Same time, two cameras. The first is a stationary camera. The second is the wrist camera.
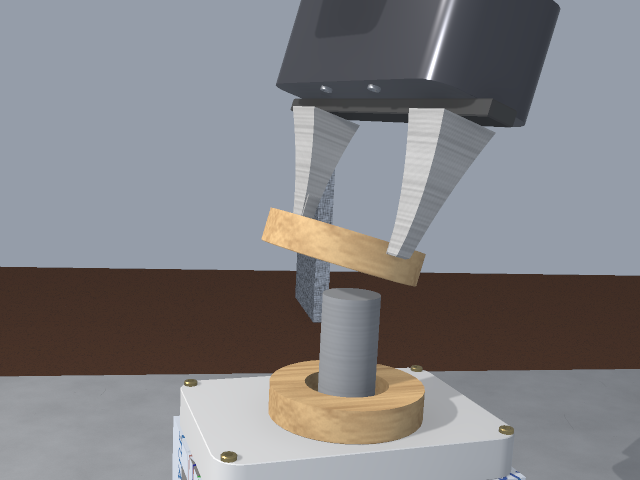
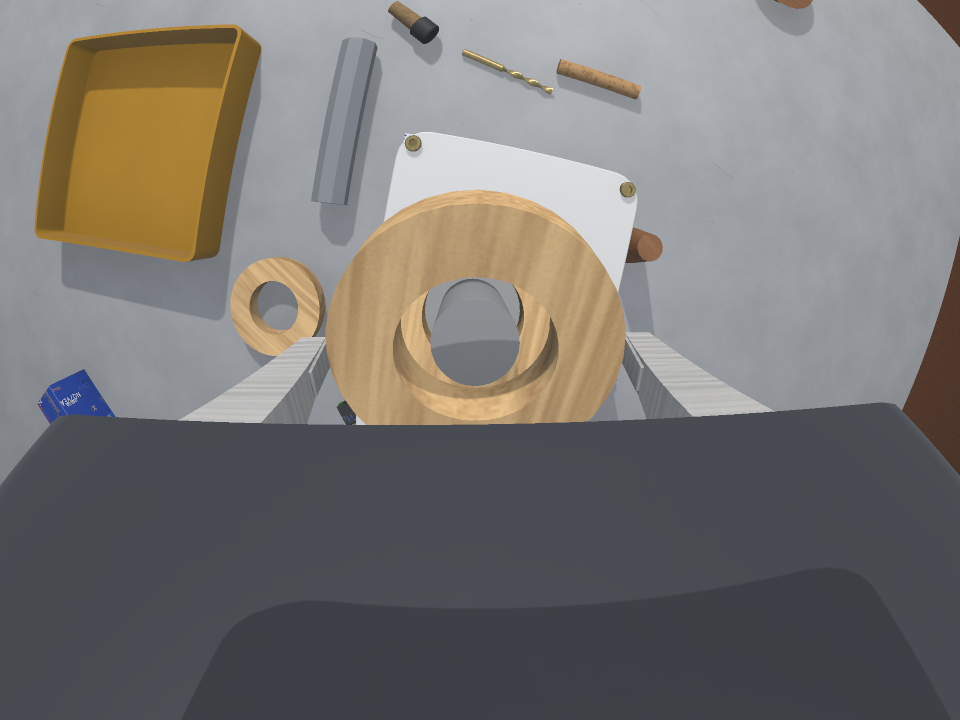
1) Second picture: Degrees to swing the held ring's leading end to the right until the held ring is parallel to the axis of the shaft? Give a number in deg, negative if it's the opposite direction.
-1
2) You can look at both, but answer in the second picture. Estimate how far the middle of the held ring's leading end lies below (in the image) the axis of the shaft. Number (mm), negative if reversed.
-7.6
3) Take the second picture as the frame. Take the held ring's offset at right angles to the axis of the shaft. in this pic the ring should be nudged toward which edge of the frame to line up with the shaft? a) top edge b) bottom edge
b
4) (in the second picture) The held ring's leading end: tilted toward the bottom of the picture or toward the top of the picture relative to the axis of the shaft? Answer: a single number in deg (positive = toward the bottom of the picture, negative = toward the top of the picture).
-16
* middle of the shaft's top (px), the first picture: (351, 294)
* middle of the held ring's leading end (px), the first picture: (338, 262)
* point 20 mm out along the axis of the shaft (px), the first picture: (354, 246)
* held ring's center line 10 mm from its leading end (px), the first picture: (345, 239)
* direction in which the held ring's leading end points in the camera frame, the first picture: [-0.29, 0.96, 0.02]
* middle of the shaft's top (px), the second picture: (475, 343)
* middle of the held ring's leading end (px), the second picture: (475, 326)
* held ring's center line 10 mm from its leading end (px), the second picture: (475, 347)
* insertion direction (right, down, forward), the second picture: [-0.03, -0.27, 0.96]
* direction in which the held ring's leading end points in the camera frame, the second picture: [-0.01, -0.52, 0.85]
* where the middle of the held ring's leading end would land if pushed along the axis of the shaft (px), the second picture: (474, 315)
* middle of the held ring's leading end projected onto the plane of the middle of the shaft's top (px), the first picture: (336, 295)
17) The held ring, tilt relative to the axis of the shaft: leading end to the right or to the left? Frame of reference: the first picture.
left
